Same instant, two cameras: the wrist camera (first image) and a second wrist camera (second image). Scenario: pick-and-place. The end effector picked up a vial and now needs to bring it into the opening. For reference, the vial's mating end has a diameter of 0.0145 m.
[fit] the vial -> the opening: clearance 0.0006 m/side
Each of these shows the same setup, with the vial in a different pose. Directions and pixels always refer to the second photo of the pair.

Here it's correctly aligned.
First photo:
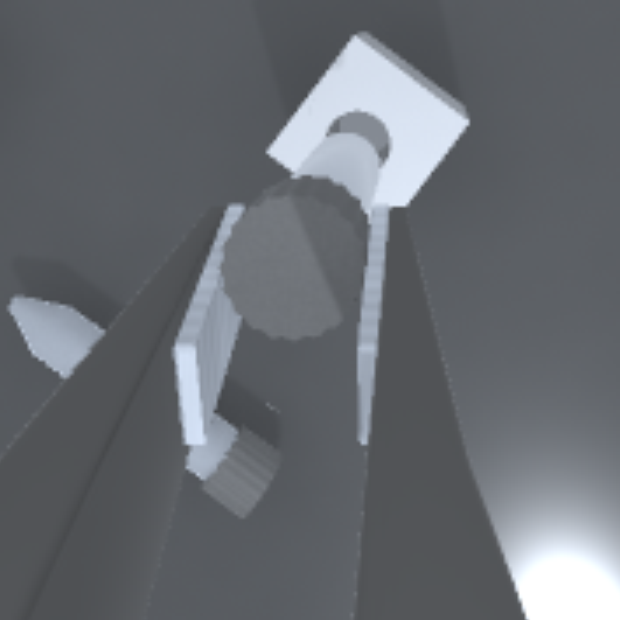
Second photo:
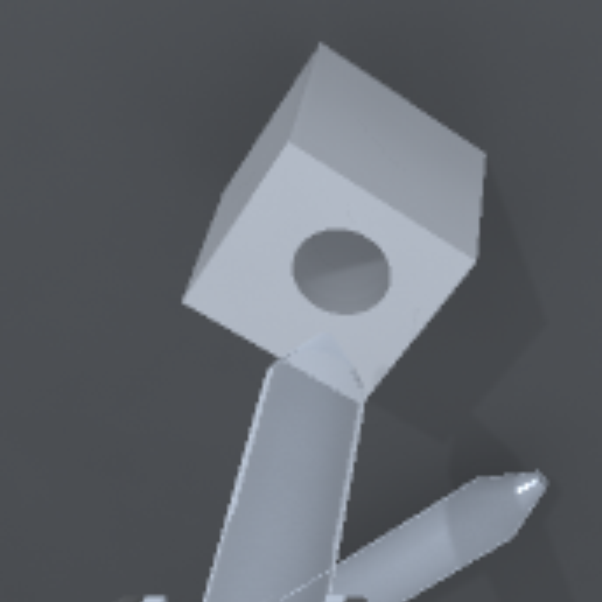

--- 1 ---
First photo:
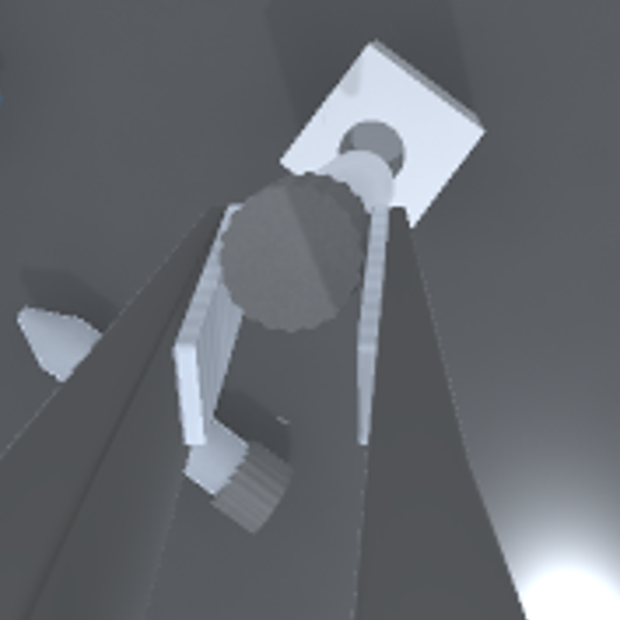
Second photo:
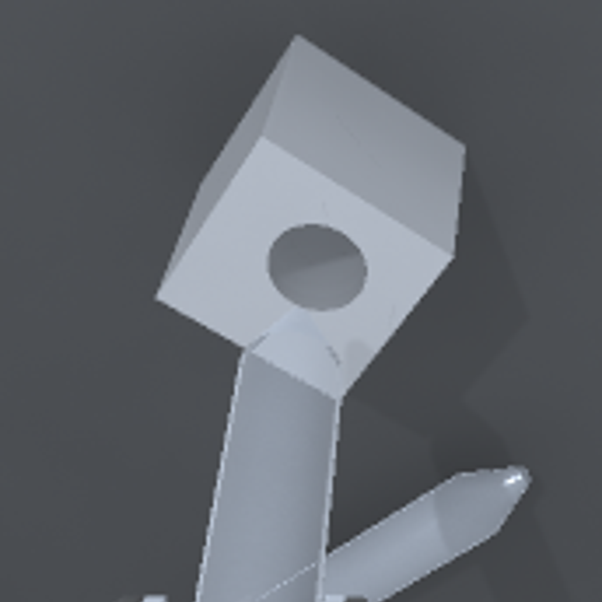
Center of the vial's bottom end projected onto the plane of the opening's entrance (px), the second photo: (315, 254)

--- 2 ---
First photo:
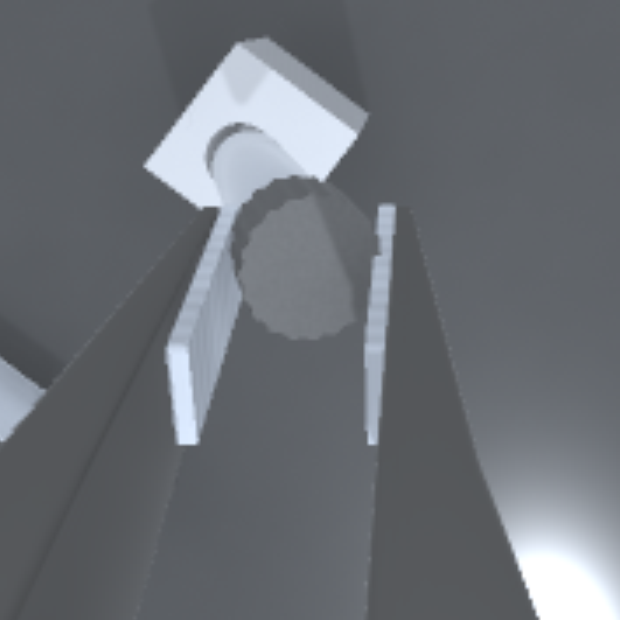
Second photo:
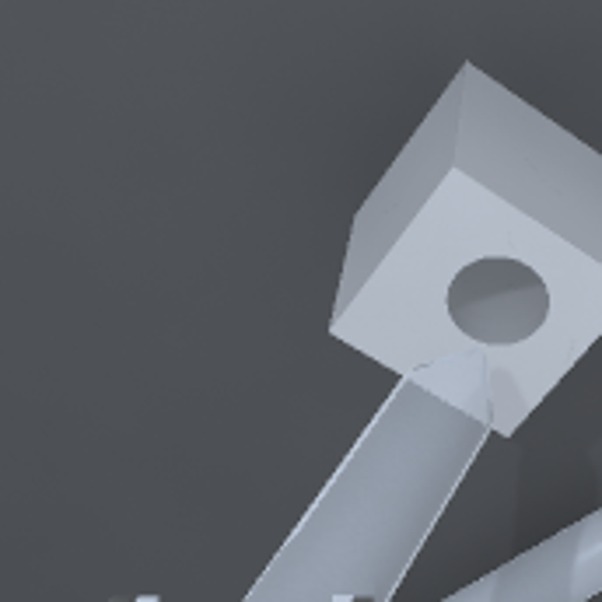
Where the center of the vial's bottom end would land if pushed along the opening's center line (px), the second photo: (479, 315)
